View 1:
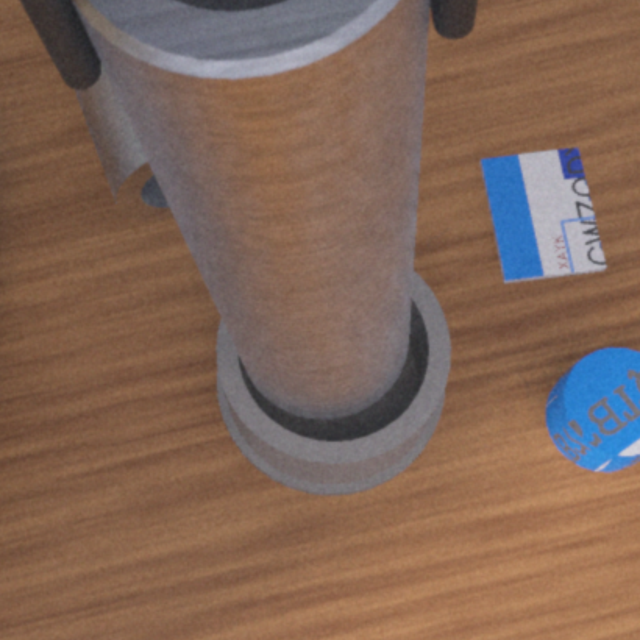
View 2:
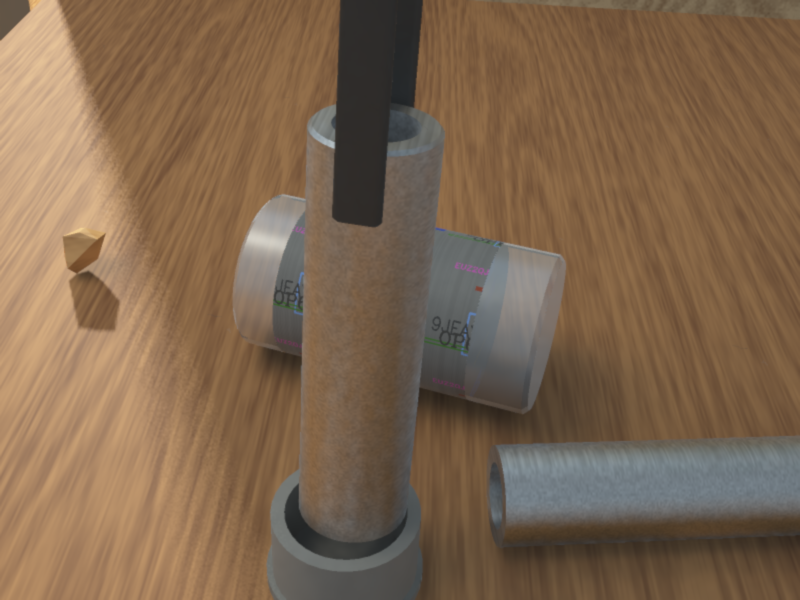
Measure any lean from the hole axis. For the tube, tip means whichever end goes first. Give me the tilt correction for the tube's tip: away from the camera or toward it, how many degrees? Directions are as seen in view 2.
Away from the camera, 4°

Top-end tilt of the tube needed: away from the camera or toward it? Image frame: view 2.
The top end needs tilting 4° toward the camera.

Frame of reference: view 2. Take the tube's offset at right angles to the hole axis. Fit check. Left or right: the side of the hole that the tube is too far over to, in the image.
Right

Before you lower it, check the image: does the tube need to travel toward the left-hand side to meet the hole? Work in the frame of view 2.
Yes

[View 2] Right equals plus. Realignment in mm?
-2.2 mm

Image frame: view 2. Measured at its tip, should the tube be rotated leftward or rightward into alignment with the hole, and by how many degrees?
Rightward, 2°

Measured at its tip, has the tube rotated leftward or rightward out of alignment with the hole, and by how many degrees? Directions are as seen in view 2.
Leftward, 2°

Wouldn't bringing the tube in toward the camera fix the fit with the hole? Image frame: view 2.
Yes

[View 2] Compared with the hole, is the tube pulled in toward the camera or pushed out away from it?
Pushed out
